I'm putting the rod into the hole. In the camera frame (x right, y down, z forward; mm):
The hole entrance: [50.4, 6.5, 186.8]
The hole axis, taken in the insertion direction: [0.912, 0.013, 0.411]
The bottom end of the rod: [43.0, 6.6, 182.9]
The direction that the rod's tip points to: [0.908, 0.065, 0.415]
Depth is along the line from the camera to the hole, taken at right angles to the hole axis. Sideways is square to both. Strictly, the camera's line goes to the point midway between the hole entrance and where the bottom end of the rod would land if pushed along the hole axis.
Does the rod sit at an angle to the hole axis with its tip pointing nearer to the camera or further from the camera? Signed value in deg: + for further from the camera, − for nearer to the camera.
0
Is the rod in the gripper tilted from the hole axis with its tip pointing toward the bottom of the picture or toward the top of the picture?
Down
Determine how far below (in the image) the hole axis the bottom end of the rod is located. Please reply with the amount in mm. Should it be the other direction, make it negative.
0.2
